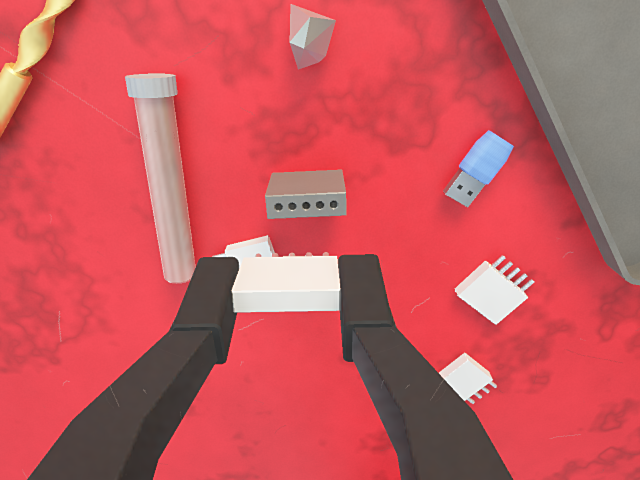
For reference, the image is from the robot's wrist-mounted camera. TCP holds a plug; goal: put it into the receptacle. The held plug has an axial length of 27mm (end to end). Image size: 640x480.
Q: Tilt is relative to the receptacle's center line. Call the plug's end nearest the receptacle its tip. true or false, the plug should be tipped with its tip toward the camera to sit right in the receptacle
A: true

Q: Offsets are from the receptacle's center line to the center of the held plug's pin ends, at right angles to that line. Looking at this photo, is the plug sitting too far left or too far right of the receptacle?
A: It's sitting too far left.

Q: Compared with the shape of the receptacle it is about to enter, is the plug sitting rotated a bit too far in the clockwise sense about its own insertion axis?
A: Yes

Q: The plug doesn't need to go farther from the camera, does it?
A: No, it doesn't.
